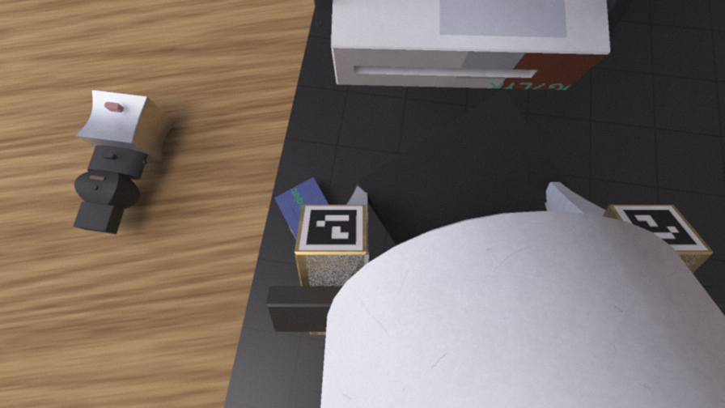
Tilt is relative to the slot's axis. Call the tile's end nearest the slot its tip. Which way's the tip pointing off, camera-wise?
Toward the camera.
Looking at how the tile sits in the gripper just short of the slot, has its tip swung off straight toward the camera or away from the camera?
Its tip has swung 14° toward the camera.
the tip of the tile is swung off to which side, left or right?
left
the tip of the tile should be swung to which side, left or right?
right
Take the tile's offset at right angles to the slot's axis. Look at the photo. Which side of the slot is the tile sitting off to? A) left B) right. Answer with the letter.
A
